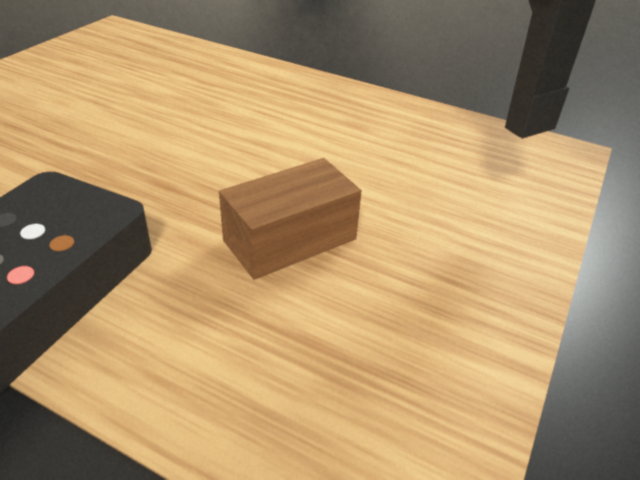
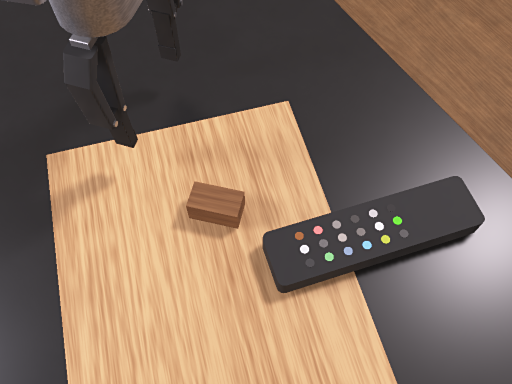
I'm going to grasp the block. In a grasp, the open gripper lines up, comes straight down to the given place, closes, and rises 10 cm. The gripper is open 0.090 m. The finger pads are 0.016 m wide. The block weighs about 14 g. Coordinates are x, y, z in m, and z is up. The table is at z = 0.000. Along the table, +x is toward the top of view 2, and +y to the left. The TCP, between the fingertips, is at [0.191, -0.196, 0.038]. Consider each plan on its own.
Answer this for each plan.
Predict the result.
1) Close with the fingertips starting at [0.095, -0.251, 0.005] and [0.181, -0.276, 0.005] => A finger hits the block on the way in.
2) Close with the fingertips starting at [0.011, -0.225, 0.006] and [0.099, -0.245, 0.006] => A finger hits the block on the way in.
